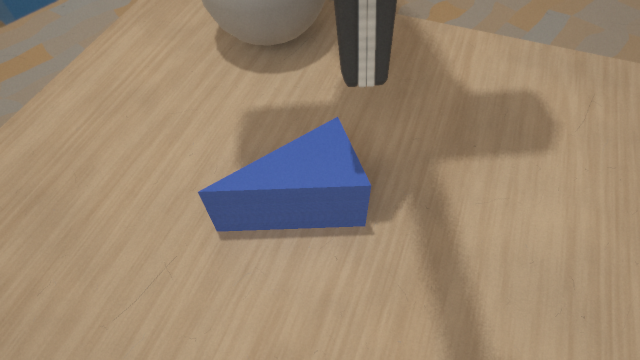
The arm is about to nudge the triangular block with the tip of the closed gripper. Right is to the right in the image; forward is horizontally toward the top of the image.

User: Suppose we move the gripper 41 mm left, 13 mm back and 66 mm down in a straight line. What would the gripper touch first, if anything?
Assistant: The triangular block
